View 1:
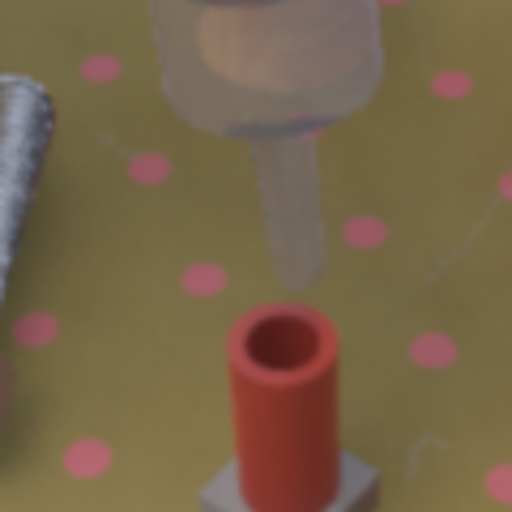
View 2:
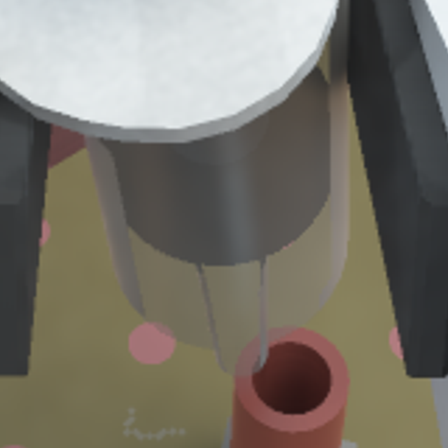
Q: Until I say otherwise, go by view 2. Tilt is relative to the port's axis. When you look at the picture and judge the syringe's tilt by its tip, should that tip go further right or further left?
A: The tip should go further left.
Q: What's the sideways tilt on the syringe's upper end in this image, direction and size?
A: Left, 4°
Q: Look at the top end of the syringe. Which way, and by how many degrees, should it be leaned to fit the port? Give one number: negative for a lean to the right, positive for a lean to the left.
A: -4°
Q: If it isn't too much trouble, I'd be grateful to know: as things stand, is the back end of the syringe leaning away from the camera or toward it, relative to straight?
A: Toward
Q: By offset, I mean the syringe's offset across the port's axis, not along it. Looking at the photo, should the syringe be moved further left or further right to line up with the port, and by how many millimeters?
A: Further right, 4.6 mm
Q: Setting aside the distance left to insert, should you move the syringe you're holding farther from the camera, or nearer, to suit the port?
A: Farther
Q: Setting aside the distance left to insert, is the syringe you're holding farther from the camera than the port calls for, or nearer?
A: Nearer
